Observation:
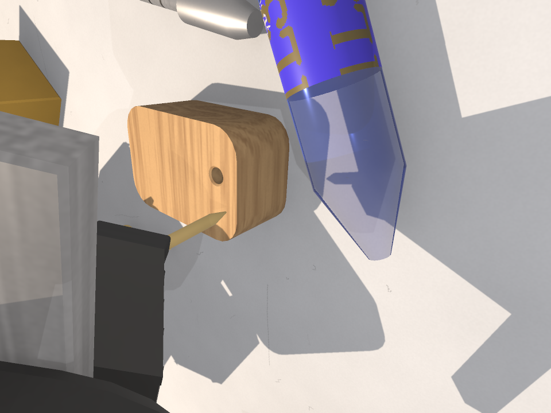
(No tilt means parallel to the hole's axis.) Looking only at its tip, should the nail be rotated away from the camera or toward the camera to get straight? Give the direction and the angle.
Away from the camera, 5°
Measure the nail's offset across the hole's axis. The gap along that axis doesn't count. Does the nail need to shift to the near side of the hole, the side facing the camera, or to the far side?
far
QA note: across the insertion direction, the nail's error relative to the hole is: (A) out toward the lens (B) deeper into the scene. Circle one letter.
A
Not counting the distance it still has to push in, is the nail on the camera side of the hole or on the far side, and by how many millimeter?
On the camera side, 3 mm.
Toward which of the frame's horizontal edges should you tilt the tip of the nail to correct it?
Toward the bottom edge
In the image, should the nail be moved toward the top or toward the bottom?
Top
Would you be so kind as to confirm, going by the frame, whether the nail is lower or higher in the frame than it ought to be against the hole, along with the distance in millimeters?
Lower, 11 mm
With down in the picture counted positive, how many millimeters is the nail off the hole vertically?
11 mm
